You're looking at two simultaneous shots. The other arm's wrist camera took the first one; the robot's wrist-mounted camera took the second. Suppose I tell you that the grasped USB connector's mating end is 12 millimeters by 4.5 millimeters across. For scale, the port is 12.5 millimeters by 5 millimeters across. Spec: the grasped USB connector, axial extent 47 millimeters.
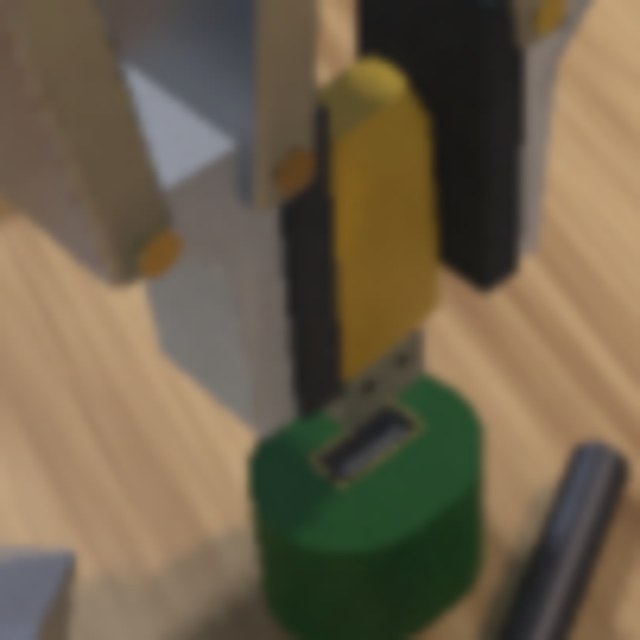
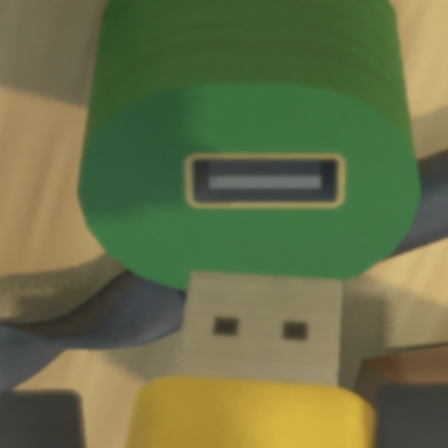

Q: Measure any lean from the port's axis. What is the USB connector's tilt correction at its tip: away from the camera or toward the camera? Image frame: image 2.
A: The tip needs 2° away from the camera.

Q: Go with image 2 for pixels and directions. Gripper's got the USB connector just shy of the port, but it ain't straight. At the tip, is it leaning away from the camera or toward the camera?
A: Toward

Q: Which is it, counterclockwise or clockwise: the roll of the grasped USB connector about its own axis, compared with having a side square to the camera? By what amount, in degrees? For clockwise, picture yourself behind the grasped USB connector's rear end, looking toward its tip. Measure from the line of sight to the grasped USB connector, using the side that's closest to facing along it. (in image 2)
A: 4 degrees counterclockwise

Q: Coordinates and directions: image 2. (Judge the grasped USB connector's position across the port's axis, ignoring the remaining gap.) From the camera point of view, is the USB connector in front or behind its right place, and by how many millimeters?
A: Behind, 2 mm

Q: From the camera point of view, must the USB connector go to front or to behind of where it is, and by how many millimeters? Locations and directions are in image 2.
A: To front, 2 mm
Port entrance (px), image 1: [367, 442]
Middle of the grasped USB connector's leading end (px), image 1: [376, 391]
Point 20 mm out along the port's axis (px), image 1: [359, 328]
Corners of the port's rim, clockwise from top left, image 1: [313, 460], [390, 402], [420, 425], [342, 484]
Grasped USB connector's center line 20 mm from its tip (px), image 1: [362, 280]
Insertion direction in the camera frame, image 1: [0.02, 0.70, 0.71]
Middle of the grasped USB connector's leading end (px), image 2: [266, 292]
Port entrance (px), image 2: [264, 180]
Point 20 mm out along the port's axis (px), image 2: [266, 361]
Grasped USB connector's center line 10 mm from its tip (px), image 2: [256, 393]
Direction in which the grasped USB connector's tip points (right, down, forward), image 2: [0.10, -0.57, 0.82]
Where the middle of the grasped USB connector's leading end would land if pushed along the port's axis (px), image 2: [265, 199]
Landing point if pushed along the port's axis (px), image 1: [379, 452]

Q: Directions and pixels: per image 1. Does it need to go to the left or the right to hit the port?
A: left

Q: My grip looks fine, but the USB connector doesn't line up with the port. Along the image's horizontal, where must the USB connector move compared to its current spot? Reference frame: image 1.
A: To the left of it.
